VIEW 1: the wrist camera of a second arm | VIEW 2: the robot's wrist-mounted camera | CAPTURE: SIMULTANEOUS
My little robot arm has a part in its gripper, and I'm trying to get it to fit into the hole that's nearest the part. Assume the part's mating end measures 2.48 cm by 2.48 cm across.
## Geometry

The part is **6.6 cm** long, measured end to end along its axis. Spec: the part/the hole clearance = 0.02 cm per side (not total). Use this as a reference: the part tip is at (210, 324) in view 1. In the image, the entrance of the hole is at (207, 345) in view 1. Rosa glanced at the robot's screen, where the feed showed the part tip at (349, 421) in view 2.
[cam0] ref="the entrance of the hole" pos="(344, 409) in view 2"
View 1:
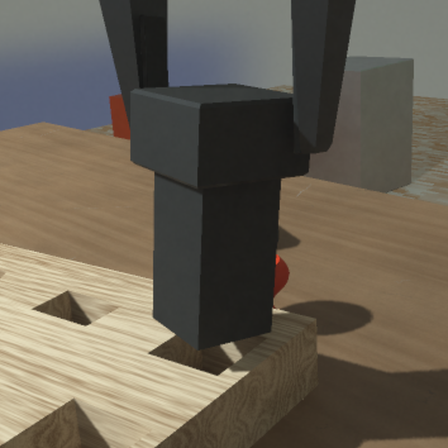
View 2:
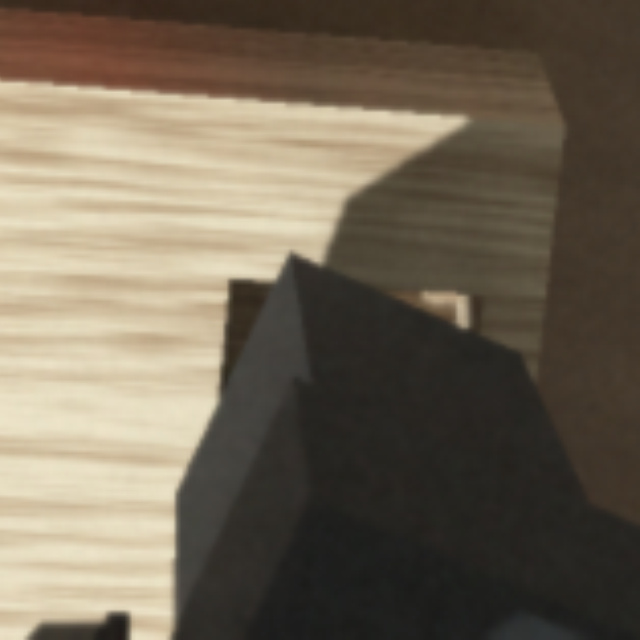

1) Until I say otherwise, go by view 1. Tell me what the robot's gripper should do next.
Tilt the part's back end 6.1° left and 2.1° closer to the camera, pivoting on its tip. Roll it 20.4° counterclockwise, as seen from its back end. Shift the part 1 mm left and 1 mm closer to the camera. Then slide it straight in.
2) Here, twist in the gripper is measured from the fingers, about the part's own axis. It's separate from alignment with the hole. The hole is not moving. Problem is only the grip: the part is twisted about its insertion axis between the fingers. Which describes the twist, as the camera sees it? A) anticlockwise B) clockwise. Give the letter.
B
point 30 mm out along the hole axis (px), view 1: (199, 249)
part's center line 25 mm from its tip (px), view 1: (213, 242)
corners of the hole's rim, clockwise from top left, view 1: (147, 353), (199, 319), (267, 338), (217, 376)
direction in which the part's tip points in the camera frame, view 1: [-0.01, 0.95, 0.32]
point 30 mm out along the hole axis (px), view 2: (349, 590)
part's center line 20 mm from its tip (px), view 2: (370, 519)
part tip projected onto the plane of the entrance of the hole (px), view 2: (348, 390)
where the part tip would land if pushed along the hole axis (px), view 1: (212, 343)
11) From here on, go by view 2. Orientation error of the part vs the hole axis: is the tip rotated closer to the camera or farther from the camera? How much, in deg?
4.9° farther
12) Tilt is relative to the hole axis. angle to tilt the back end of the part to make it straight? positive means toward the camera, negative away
-4.9°
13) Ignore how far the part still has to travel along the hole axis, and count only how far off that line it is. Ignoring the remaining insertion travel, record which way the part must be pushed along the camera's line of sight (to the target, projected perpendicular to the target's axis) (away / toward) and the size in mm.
Away, 2 mm
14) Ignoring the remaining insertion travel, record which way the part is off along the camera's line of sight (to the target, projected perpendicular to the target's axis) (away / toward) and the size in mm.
Toward, 2 mm
